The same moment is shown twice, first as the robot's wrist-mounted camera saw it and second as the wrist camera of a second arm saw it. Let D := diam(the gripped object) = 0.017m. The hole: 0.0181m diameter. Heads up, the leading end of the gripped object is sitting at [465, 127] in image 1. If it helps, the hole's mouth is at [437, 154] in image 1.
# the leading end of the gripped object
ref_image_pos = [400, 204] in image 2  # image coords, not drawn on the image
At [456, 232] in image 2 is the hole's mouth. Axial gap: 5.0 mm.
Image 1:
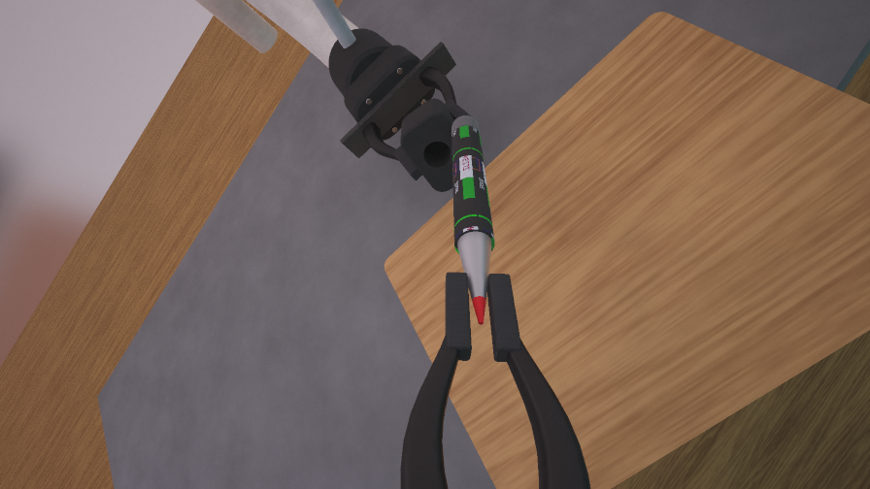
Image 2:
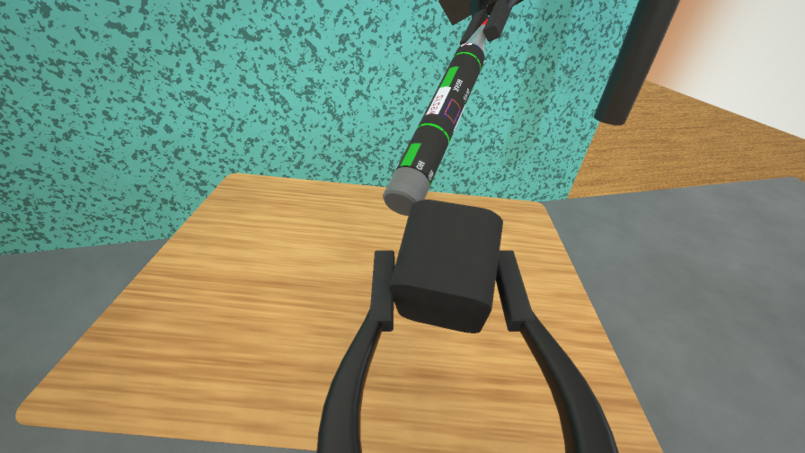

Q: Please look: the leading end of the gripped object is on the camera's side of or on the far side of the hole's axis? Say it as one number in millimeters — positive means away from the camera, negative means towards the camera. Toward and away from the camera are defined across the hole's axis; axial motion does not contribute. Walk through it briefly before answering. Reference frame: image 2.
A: Image 2: leading end at [400, 204], hole at [456, 232]
Image 1: leading end at [465, 127], hole at [437, 154]
Let g be the gap along the axis, d the offset away from image 2's camera, and s the offset to the right in image 2
s ≈ -25.6 mm
In image 2 it looks 6.9 mm out along the axis: 0.89 g - 0.45 d - 0.04 s = 6.9
In image 1 it looks -13.9 mm out along the axis: 0.38 g + 0.76 d + 0.53 s = -13.9
Solving: g = 5.1 mm, d = -3.0 mm
So: -3.0

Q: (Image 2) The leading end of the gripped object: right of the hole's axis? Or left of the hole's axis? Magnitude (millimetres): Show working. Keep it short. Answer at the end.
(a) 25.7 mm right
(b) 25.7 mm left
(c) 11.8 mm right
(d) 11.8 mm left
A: Leading end at [400, 204], hole at [456, 232]
Gap along the axis ≈ 5.0 mm
Pushed straight in, it lands at [397, 215]
Its miss has a component of 61.6 px left
Scale that way ≈ 2.4 px/mm
Offset = 61.6 / 2.4 = 25.7 mm
So: b

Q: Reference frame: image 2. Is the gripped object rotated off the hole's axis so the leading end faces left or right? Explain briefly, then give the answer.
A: Leading end at [400, 204]
50 mm back along its center line: [437, 125]
If it were straight, that would be at [425, 117]
The difference has a component of 14.0 px right
At about 2.06 px/mm, that's 14.0 / 2.06 = 6.8 mm
Its rear end leans asin(6.8 / 50) = 8° that way, so its leading end points left
So: left

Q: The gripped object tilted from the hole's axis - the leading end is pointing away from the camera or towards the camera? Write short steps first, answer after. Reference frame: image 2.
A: Leading end at [400, 204]
50 mm back along its center line: [437, 125]
If it were straight, that would be at [425, 117]
The difference has a component of 4.0 px away from the camera
At about 1.47 px/mm, that's 4.0 / 1.47 = 2.7 mm
Its rear end leans asin(2.7 / 50) = 3° that way, so its leading end points towards the camera
So: towards

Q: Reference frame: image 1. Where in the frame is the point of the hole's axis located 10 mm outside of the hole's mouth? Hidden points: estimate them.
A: [438, 160]

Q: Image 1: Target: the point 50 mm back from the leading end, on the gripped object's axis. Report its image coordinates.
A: [468, 171]

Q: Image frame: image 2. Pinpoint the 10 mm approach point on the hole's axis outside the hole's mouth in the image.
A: [460, 212]

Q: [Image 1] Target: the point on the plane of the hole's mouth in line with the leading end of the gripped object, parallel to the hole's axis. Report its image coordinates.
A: [464, 125]

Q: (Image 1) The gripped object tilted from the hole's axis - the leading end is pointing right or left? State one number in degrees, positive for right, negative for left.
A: 5

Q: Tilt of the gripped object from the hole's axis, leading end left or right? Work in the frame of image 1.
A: right

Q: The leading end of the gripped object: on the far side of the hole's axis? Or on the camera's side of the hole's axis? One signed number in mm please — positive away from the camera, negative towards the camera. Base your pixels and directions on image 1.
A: -15.0
